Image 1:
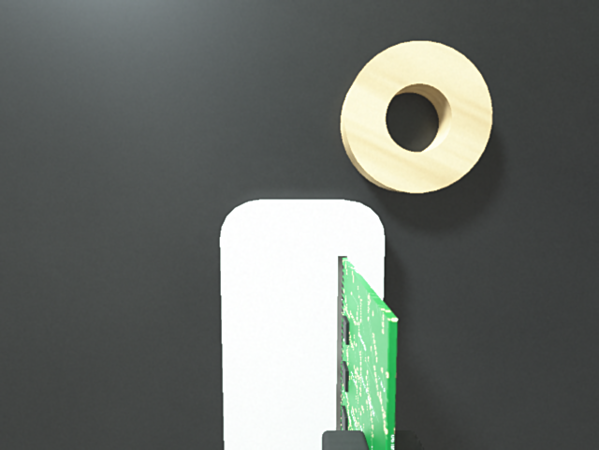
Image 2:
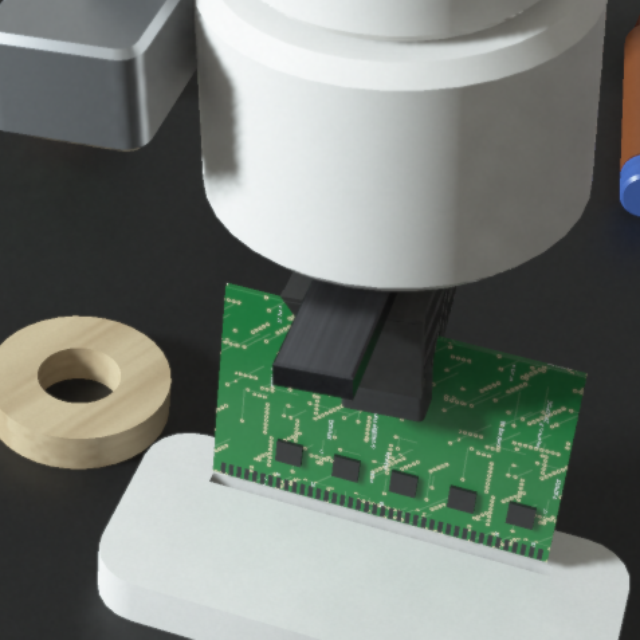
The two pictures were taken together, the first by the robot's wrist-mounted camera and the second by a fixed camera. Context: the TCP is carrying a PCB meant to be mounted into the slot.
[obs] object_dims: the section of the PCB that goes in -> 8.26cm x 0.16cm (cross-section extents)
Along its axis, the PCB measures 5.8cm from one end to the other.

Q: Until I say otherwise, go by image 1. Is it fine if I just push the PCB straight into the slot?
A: Yes. It's lined up and straight, so push it straight in.
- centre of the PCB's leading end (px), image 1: (343, 381)
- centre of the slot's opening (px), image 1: (341, 379)
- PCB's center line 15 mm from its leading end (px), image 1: (350, 408)
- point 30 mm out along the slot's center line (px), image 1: (356, 438)
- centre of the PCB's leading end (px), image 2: (377, 514)
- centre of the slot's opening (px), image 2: (377, 523)
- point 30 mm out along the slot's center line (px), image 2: (391, 431)
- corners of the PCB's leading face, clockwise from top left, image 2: (222, 469), (540, 556), (539, 560), (220, 473)
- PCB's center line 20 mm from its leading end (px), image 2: (385, 452)
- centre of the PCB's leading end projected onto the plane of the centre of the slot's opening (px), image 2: (376, 521)
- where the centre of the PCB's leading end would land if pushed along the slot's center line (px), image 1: (342, 378)
